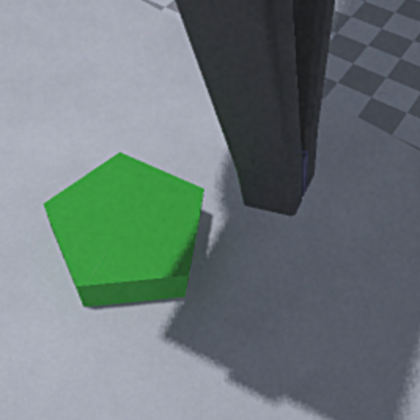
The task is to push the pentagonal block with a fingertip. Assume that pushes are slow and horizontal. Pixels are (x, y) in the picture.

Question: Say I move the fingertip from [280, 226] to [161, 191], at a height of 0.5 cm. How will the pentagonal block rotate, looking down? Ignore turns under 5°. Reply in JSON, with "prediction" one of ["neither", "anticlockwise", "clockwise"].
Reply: {"prediction": "anticlockwise"}
